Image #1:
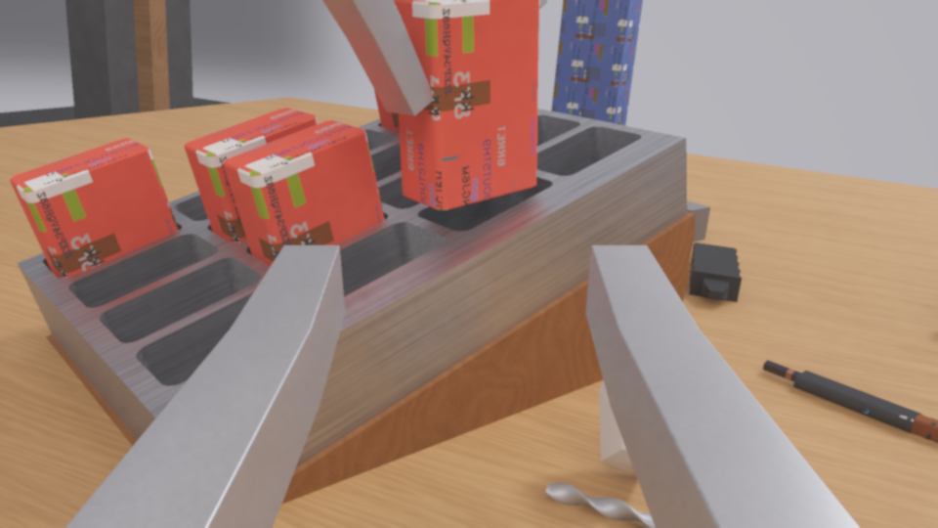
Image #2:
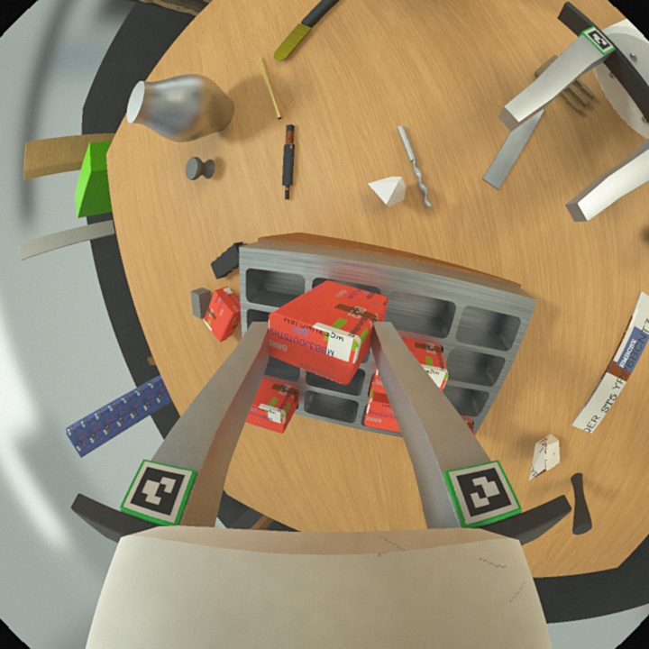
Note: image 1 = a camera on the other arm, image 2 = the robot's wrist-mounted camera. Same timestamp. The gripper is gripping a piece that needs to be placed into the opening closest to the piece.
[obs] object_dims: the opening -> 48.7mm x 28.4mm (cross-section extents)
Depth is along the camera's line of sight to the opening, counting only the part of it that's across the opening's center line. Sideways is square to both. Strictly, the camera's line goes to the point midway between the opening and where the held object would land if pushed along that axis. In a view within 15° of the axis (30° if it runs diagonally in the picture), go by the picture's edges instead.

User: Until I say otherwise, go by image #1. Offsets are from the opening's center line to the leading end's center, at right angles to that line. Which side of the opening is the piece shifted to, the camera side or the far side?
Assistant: The camera side, 4.6 mm.
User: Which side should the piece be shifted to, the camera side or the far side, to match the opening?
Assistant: The far side, 4.6 mm.
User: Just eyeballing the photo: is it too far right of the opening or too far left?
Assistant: It's too far left.
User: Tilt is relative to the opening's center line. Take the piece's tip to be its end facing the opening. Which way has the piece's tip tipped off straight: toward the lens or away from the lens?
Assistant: Toward the lens, by 6°.
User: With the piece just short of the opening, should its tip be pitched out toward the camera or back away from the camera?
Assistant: Back away from the camera
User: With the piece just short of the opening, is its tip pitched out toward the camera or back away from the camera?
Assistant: Out toward the camera
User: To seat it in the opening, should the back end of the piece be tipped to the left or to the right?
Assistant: left
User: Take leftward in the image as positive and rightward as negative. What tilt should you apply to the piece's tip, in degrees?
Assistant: -8°
